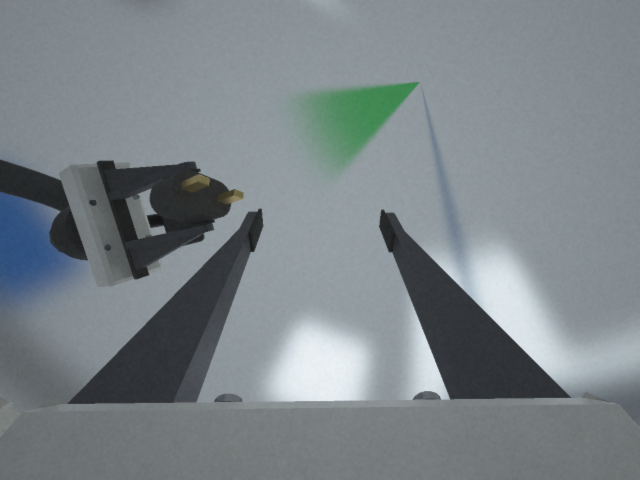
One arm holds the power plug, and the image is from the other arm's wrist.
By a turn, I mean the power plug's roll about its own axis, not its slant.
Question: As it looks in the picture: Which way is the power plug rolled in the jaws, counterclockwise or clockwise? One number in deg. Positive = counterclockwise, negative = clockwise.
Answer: -26.7
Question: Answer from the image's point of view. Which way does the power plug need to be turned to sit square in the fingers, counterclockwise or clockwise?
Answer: counterclockwise
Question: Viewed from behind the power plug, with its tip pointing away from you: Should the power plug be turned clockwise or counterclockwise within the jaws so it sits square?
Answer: clockwise
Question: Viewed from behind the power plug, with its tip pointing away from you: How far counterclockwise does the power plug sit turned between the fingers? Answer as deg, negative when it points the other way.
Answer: 26.7
